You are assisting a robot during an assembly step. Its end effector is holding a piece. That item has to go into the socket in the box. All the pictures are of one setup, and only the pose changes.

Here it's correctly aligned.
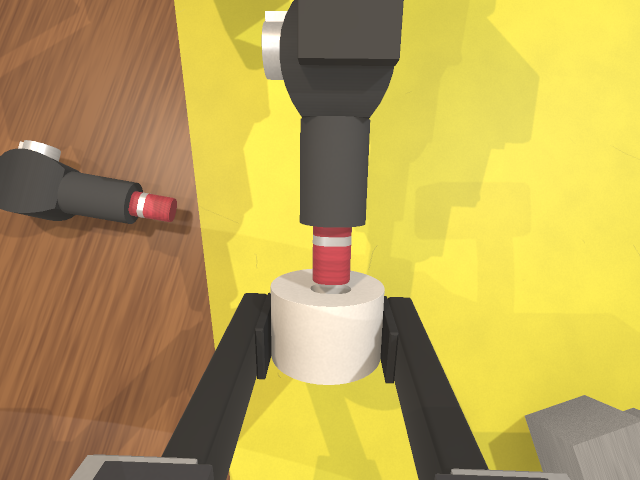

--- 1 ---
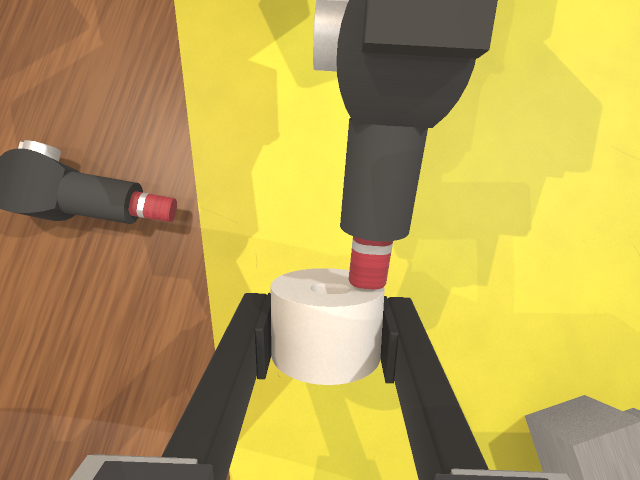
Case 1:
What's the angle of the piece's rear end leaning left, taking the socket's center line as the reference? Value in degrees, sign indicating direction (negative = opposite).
-3.3

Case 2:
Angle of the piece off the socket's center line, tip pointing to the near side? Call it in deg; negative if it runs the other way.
-13.5

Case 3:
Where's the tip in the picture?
(367, 282)

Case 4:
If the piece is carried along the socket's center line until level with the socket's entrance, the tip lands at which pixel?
(366, 289)

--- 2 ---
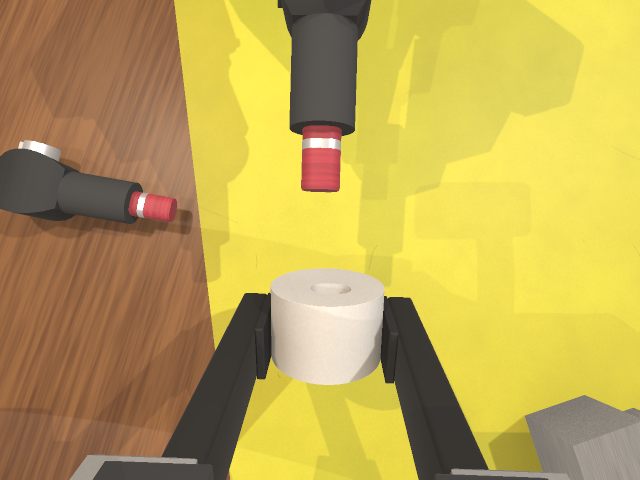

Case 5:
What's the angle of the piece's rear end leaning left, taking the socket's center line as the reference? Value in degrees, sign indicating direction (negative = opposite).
-0.4

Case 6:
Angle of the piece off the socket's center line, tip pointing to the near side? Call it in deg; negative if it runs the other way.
11.1

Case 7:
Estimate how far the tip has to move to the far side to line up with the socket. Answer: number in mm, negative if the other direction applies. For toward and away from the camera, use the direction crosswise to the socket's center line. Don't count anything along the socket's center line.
-2.4

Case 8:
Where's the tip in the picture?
(320, 190)

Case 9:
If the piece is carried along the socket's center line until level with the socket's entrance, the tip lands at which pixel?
(318, 285)

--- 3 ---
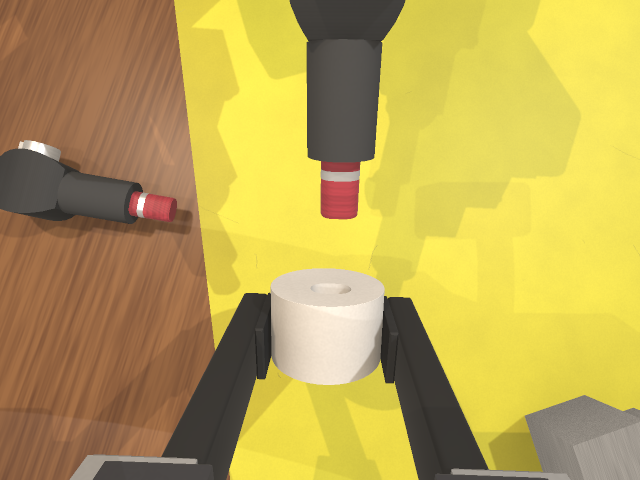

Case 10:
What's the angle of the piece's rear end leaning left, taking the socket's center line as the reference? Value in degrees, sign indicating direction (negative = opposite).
0.0

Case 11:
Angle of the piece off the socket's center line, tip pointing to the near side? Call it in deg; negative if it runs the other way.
-12.0

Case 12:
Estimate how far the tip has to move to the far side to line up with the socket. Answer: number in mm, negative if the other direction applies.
-5.7

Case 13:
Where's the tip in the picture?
(339, 214)

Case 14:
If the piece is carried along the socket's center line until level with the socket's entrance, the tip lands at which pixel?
(336, 282)

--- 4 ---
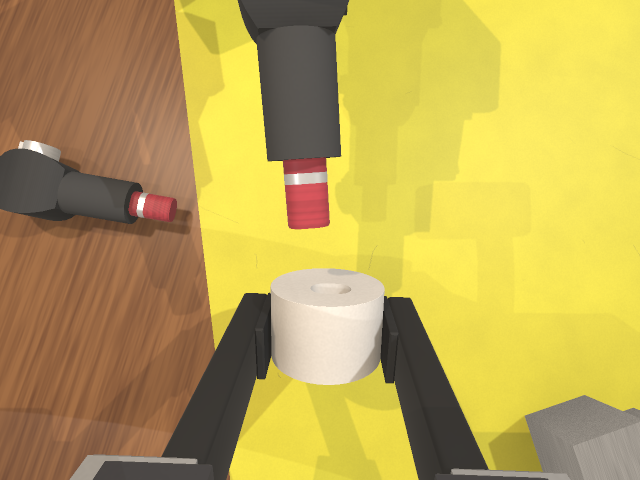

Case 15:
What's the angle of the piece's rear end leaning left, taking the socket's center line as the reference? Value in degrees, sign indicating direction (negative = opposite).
4.6

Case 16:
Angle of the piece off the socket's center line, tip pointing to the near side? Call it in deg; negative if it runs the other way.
0.1

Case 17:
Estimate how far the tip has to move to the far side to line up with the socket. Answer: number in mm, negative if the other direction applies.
7.1

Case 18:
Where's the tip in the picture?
(309, 226)

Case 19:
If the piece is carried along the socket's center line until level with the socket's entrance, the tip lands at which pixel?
(308, 297)

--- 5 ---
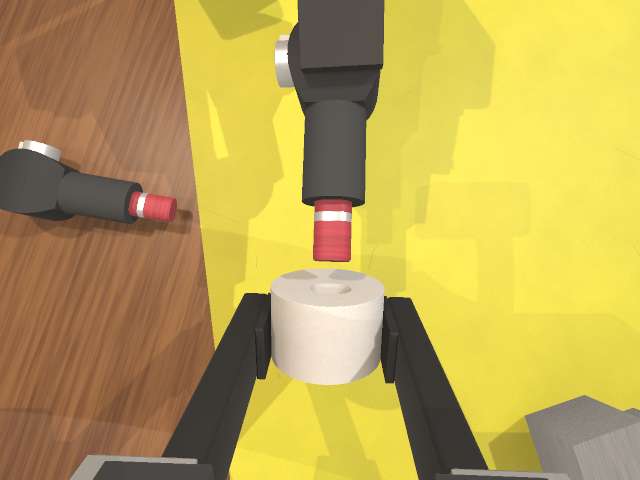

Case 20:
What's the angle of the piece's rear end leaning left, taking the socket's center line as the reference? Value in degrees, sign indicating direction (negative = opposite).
0.0

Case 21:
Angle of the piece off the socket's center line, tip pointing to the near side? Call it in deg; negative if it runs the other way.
19.0

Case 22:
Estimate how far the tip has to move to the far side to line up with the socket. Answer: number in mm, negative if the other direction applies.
0.2

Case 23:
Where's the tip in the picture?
(331, 261)

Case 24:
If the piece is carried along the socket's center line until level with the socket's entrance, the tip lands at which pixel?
(330, 288)

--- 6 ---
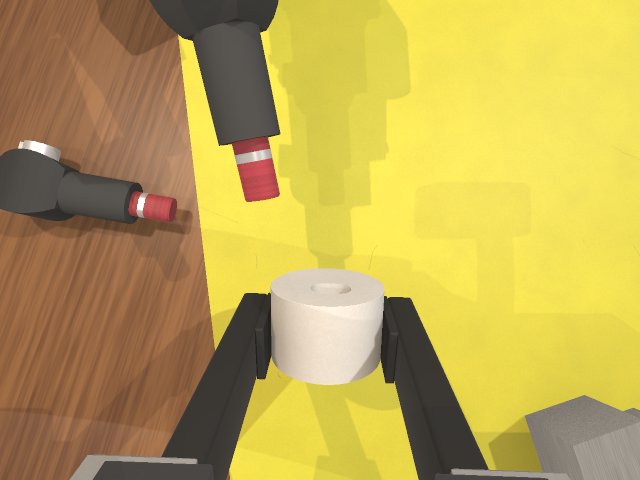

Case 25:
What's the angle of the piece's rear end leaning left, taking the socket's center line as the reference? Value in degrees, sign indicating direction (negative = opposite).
11.4

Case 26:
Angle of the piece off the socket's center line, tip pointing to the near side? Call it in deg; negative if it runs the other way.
-2.6

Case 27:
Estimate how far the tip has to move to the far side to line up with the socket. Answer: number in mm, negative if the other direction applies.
-9.1

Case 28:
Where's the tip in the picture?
(262, 198)

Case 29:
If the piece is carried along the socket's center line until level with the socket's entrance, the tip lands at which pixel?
(264, 278)
